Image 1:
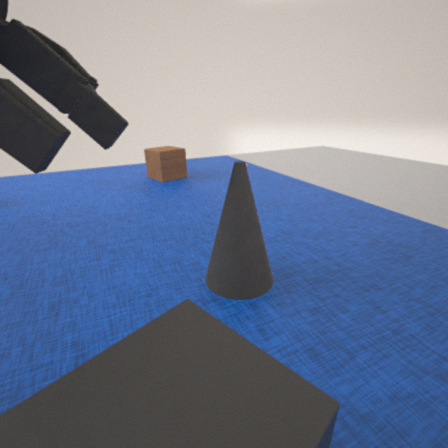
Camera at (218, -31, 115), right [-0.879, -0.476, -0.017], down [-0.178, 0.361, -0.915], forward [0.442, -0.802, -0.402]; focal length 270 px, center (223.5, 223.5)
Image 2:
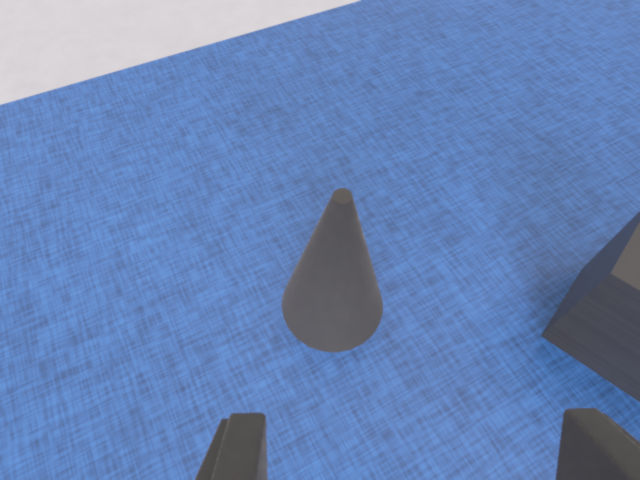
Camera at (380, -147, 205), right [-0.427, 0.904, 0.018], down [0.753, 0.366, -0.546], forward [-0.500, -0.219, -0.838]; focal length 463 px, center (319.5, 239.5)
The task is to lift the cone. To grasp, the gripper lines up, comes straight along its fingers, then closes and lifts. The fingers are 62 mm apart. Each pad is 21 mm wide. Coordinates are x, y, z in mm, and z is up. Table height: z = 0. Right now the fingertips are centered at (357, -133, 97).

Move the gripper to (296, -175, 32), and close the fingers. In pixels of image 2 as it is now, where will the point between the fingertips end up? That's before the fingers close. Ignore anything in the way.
(336, 290)

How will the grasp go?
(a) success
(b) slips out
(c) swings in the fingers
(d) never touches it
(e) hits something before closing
a
